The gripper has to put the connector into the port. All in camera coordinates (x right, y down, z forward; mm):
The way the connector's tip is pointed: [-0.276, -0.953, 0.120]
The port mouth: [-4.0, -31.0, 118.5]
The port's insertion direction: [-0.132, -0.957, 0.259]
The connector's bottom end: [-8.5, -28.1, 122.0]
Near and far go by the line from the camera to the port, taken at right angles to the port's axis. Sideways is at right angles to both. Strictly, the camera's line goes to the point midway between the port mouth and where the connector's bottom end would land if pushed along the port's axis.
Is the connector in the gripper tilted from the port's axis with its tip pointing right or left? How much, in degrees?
Left, 8.4°

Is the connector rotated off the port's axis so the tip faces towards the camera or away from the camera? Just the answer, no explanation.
Towards

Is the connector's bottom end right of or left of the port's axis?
Left

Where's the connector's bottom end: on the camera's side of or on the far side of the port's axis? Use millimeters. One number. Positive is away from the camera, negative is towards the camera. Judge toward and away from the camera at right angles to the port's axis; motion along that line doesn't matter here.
4.1
